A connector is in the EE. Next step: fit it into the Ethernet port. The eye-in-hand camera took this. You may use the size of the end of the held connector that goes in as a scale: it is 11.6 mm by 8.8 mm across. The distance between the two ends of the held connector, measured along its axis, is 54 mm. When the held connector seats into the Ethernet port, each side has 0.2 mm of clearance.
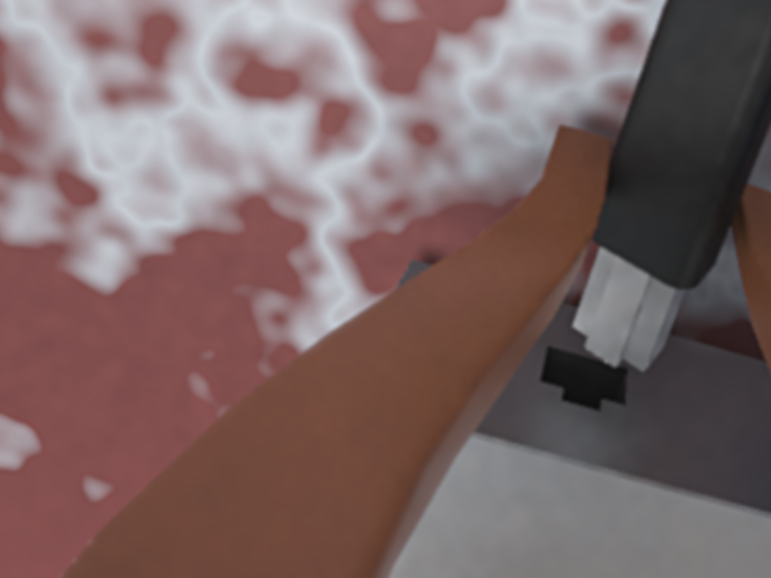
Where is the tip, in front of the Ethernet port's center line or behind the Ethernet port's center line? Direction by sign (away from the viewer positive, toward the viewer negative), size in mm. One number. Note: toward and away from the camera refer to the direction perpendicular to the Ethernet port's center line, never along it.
2.8
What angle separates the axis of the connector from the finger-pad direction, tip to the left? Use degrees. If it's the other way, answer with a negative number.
-1
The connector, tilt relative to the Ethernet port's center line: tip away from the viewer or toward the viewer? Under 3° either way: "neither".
neither
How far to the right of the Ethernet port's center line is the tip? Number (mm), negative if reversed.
2.5
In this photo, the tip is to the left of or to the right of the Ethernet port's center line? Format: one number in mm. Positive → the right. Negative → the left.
2.5
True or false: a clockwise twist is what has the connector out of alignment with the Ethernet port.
True
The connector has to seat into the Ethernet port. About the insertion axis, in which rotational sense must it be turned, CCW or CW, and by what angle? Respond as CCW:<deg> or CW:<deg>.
CCW:25
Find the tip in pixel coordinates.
[617, 338]
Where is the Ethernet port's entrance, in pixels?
[585, 374]
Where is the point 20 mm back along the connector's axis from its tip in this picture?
[662, 216]
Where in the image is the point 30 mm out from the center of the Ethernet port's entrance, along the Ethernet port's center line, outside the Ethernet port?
[653, 189]
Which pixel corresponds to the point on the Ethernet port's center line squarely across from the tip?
[596, 344]
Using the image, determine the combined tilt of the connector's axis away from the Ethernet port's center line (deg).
1
